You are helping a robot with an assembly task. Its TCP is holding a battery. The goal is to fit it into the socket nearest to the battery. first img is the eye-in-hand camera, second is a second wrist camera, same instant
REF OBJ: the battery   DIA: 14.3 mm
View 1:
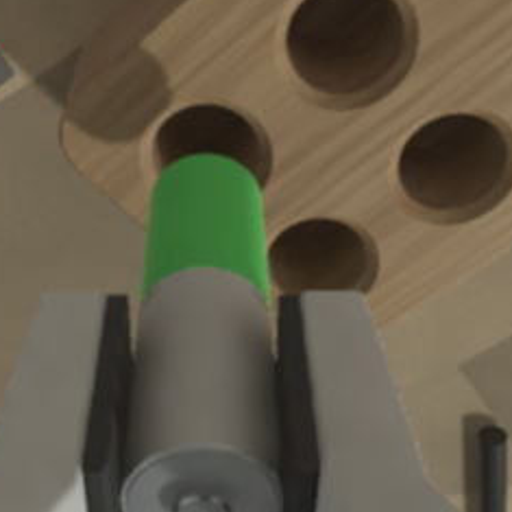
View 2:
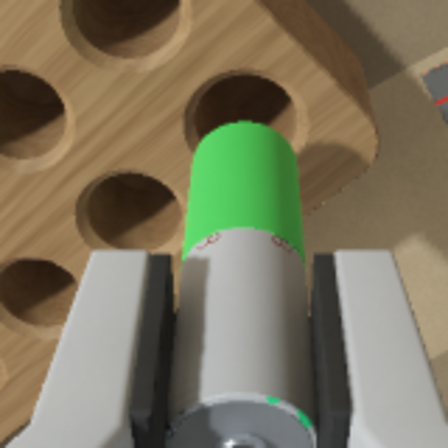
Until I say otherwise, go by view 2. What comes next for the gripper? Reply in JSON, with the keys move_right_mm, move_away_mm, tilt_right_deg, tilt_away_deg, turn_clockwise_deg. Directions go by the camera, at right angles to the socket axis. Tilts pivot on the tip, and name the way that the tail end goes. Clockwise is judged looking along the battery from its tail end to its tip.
{"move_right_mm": 0.1, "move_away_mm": -0.1, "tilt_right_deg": 0, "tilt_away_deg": 0, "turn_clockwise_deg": 0}

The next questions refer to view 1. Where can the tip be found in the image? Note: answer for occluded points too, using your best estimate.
(206, 202)

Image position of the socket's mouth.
(206, 160)

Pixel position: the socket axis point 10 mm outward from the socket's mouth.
(205, 197)

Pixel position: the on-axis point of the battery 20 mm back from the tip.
(204, 295)

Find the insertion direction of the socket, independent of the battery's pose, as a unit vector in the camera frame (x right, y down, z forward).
[0.00, -0.60, 0.80]

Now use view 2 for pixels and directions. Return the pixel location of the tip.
(244, 166)

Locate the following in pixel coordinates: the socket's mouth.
(246, 126)

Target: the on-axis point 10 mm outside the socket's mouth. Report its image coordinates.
(245, 160)

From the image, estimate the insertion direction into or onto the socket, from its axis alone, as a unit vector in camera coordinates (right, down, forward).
[0.00, -0.60, 0.80]

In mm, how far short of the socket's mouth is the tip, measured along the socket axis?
11.5 mm

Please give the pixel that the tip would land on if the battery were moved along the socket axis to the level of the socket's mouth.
(245, 126)

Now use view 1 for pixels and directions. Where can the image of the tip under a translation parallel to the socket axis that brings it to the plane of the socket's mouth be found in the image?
(206, 159)
